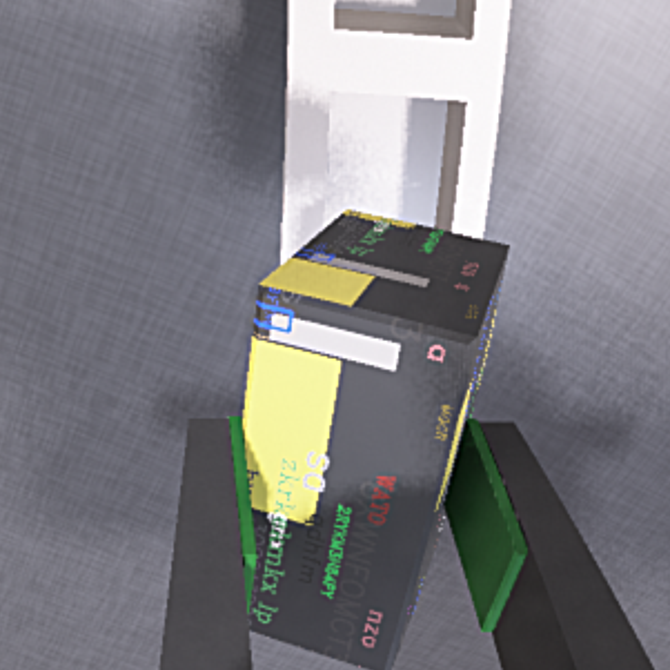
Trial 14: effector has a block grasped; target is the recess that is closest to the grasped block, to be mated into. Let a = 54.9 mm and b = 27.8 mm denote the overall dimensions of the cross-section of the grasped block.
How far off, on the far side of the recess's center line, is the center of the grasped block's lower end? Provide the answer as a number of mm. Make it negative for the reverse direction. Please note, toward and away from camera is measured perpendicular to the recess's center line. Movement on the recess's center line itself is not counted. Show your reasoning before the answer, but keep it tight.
Leading end at (401, 374), recess at (389, 218)
Gap along the axis ≈ 49.4 mm
Pushed straight in, it lands at (384, 254)
Its miss has a component of 34.7 px farther from the camera
Scale that way ≈ 4.14 px/mm
Offset = 34.7 / 4.14 = 8.4 mm
=> +8.4

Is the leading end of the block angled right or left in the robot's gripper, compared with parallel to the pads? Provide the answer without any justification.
Right

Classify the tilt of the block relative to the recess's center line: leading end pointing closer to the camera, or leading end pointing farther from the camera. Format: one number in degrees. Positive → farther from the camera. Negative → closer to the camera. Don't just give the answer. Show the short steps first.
Leading end at (401, 374)
30 mm back along its center line: (359, 450)
If it were straight, that would be at (413, 482)
The difference has a component of 32.2 px closer to the camera
At about 5.27 px/mm, that's 32.2 / 5.27 = 6.1 mm
Its tail end leans asin(6.1 / 30) = 12° that way, so its leading end points farther from the camera
=> +12

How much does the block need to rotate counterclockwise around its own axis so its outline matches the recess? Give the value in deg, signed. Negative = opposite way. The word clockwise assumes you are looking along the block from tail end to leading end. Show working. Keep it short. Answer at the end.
Across its leading end, its midline runs from (331, 356) to (472, 392)
Matched to the recess, that would run from (331, 359) to (473, 389)
So it's rolled about 3° clockwise
=> +3

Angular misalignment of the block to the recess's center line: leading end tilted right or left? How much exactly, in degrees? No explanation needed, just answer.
14 degrees right

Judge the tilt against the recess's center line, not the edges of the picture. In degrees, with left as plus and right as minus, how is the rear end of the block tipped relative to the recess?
+14°

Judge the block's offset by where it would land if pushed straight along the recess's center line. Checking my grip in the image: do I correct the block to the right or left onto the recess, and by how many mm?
Right, 2.2 mm

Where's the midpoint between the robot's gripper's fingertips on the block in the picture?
(348, 459)

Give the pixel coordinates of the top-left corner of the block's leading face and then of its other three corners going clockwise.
(352, 213), (504, 247), (440, 518), (310, 481)

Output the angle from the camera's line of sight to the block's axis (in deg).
25
